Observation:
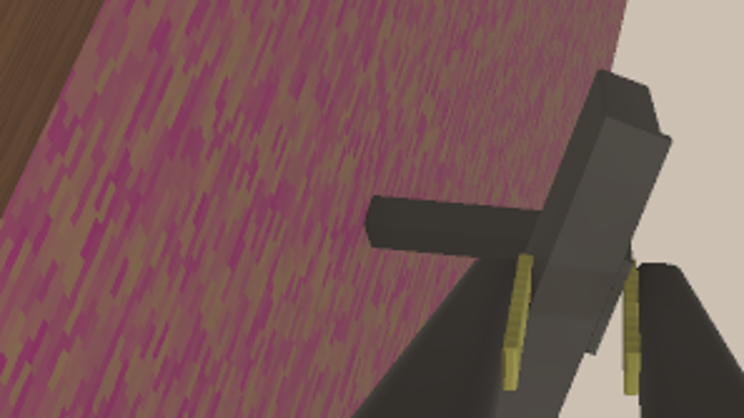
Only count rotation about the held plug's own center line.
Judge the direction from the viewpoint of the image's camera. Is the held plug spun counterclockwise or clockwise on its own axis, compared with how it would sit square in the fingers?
clockwise
